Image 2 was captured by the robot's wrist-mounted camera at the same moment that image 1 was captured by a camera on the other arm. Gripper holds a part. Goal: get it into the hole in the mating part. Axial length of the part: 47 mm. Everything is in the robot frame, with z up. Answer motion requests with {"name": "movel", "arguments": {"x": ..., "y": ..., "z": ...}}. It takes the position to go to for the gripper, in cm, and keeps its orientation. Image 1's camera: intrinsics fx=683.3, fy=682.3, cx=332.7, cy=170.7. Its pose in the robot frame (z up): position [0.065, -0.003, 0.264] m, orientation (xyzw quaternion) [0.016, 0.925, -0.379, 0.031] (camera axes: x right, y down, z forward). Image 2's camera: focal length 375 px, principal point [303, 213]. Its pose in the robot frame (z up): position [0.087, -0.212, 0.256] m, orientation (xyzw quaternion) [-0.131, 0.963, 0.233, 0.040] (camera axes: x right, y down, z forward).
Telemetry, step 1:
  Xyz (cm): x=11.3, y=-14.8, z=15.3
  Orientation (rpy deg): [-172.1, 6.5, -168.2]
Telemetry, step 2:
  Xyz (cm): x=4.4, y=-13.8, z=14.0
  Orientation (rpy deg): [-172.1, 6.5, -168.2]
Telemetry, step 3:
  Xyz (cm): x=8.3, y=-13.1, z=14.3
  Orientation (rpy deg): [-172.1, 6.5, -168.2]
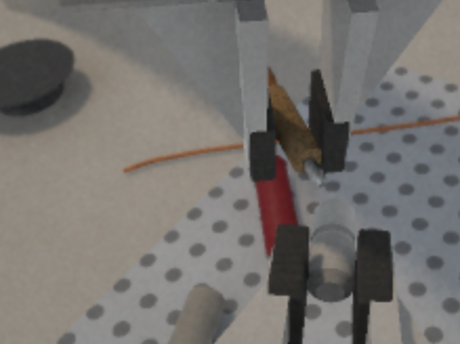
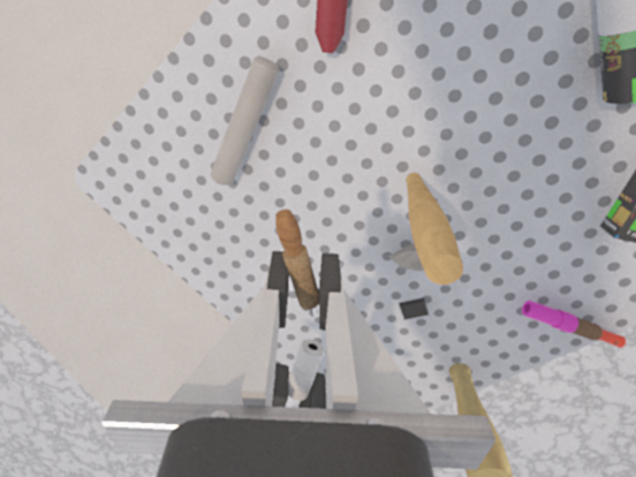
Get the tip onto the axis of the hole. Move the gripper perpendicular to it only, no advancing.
{"name": "movel", "arguments": {"x": 7.9, "y": -13.1, "z": 14.4}}

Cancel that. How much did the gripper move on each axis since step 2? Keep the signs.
x=3.9, y=0.7, z=0.3

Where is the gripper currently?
x=8.3, y=-13.1, z=14.3
